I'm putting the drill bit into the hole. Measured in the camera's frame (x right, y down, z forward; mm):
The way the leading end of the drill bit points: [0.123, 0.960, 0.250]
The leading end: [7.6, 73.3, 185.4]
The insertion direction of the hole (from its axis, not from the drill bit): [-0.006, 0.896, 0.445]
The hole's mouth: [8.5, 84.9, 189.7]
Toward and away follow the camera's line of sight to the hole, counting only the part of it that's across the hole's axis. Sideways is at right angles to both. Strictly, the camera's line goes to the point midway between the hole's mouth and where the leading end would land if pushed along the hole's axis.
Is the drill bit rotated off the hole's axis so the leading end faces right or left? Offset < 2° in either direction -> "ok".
right

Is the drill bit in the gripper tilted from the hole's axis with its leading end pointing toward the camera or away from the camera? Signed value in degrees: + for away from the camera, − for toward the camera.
-11

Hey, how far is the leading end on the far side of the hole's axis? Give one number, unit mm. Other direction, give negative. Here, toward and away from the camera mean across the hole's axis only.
1.2

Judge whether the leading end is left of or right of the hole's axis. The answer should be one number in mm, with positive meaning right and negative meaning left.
-1.1
